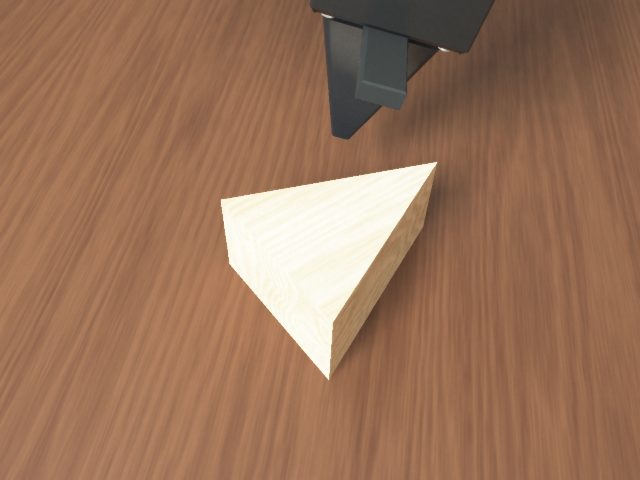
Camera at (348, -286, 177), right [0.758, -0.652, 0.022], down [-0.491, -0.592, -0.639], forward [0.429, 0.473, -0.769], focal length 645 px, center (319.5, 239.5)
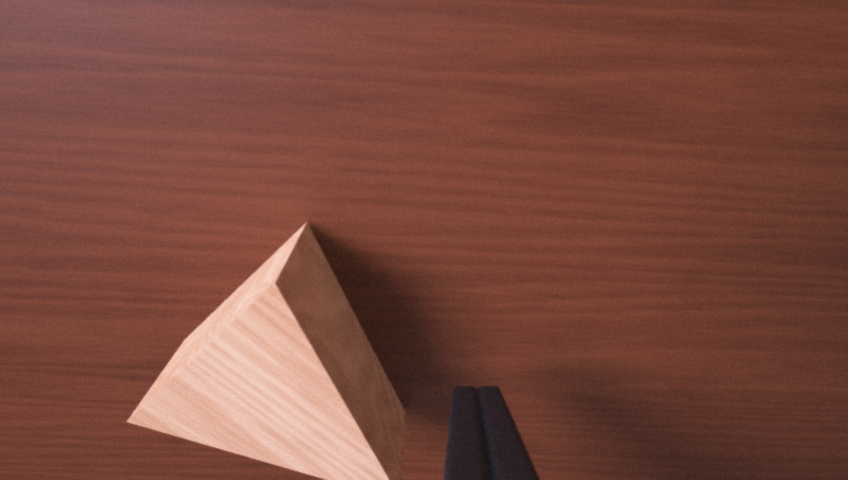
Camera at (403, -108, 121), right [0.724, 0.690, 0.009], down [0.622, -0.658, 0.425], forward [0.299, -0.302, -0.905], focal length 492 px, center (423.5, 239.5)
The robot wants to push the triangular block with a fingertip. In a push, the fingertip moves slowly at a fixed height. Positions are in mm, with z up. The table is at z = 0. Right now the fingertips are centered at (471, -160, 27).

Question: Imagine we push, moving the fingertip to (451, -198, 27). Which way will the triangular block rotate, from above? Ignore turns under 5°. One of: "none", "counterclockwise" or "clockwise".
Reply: clockwise

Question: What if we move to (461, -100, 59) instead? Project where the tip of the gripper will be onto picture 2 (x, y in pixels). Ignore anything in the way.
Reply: (752, 272)

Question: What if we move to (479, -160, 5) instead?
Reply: (487, 349)

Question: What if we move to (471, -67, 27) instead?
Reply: (832, 112)

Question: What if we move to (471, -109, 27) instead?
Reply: (649, 255)
